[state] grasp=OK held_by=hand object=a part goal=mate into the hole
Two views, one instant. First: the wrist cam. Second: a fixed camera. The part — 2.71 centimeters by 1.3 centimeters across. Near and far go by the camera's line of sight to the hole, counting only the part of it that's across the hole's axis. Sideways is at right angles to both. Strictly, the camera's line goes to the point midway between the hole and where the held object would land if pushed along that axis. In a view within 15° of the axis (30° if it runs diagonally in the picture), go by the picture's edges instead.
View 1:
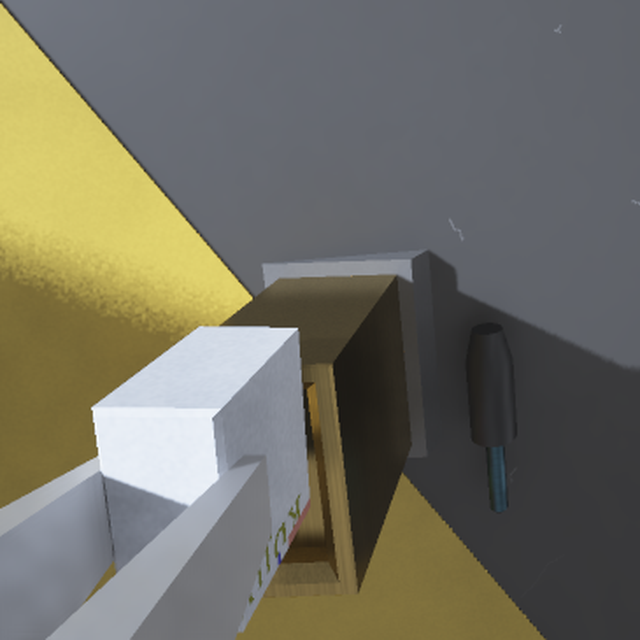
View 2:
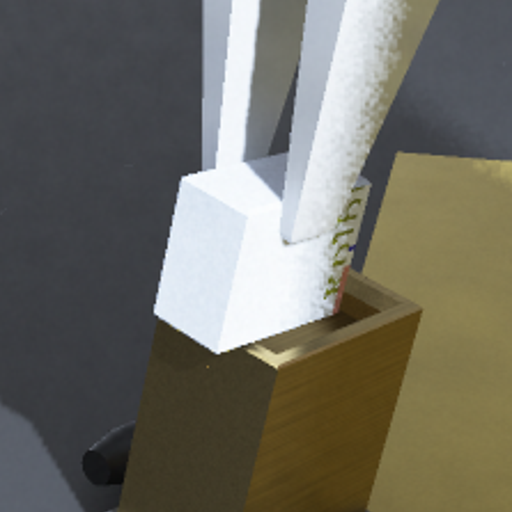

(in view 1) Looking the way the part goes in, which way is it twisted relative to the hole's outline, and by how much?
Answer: Clockwise, 3°
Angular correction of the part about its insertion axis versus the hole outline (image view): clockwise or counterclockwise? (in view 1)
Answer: counterclockwise
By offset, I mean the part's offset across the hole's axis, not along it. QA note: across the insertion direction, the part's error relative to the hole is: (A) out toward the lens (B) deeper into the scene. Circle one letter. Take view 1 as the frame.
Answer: A
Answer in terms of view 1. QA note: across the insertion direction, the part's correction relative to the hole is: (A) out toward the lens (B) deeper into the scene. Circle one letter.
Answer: B
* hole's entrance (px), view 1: [264, 488]
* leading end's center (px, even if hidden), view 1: [258, 417]
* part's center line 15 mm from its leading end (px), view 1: [205, 482]
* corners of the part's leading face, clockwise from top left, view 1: [207, 329], [295, 330], [307, 499], [224, 499]
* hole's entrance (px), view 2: [296, 302]
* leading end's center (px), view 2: [246, 316]
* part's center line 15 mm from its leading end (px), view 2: [267, 227]
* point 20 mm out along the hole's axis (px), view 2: [325, 185]
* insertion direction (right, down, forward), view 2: [-0.20, 0.87, 0.46]
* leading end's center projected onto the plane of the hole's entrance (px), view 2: [246, 317]
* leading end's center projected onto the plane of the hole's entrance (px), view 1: [259, 416]
